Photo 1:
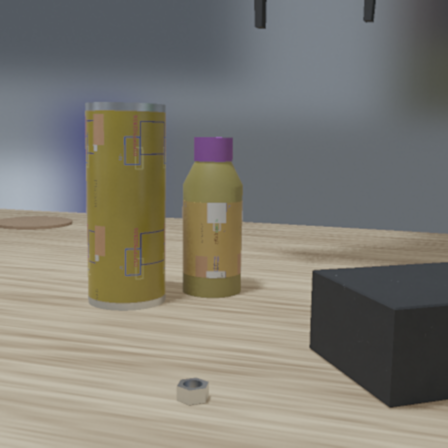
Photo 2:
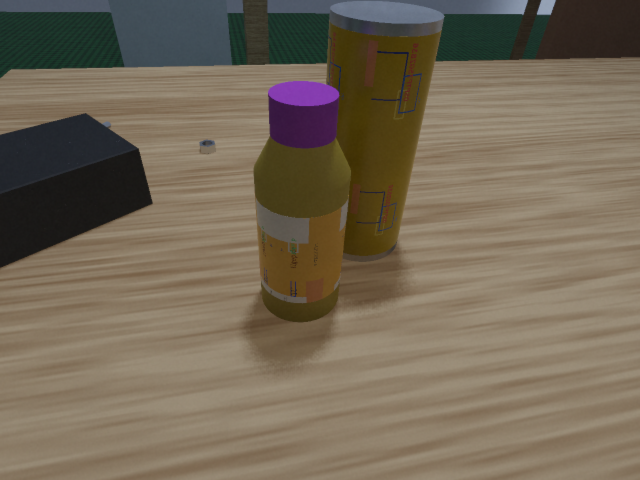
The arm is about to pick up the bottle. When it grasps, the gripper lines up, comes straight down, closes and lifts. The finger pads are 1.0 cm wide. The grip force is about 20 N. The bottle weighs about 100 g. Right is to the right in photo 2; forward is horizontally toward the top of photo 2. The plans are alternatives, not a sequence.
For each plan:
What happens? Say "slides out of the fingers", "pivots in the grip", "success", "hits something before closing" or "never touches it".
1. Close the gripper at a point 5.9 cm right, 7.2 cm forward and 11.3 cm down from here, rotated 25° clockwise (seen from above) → slides out of the fingers
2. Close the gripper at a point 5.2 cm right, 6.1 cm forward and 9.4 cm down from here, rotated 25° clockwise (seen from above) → success
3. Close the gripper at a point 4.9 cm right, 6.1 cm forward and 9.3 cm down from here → success
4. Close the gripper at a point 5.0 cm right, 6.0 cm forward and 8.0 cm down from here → never touches it
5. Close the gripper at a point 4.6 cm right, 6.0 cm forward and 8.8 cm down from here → success
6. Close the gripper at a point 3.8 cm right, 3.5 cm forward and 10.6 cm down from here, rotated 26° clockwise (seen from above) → never touches it
